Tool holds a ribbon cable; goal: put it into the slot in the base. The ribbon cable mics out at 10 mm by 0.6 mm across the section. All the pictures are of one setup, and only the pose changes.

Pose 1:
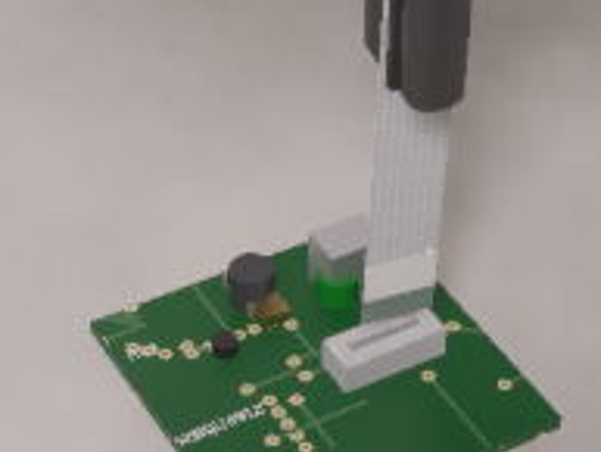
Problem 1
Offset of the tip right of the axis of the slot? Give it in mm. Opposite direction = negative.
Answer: 1.4

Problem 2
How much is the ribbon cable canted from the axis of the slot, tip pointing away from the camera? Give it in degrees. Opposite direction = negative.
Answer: -0.6

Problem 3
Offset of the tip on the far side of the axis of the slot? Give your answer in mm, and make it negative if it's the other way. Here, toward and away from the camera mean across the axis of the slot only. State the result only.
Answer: 0.7

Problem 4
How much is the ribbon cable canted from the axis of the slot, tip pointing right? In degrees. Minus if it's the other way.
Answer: -1.1
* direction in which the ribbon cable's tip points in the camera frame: [-0.06, 0.73, 0.68]

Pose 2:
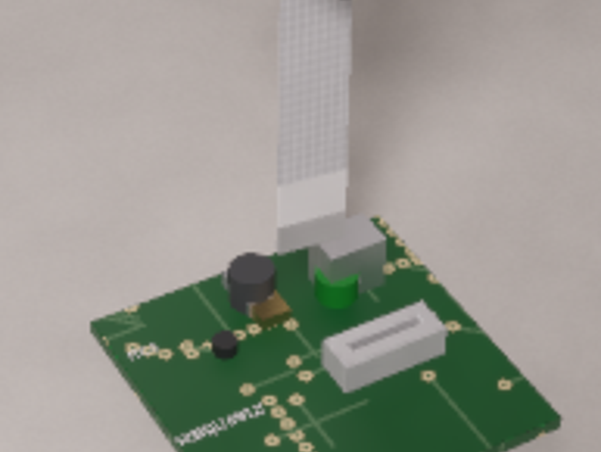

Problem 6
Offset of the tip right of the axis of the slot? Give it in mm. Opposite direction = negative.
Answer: -10.2

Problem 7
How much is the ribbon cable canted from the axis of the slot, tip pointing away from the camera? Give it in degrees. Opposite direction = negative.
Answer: -11.2

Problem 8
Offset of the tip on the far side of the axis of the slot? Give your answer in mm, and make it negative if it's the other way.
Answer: 5.1

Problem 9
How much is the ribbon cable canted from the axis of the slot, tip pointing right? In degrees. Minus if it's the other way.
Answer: 0.0
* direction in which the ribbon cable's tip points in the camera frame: [-0.04, 0.84, 0.54]

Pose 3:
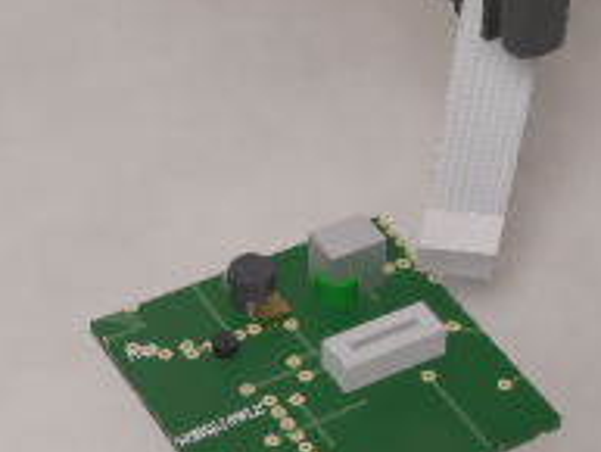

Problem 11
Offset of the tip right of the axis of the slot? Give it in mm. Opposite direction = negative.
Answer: 8.3

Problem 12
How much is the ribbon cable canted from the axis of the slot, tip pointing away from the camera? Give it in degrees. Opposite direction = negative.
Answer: -3.5

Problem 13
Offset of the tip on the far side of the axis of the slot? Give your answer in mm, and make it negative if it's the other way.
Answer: 0.8

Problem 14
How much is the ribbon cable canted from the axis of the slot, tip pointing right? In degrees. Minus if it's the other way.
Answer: -5.1
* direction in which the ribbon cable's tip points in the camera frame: [-0.14, 0.75, 0.64]
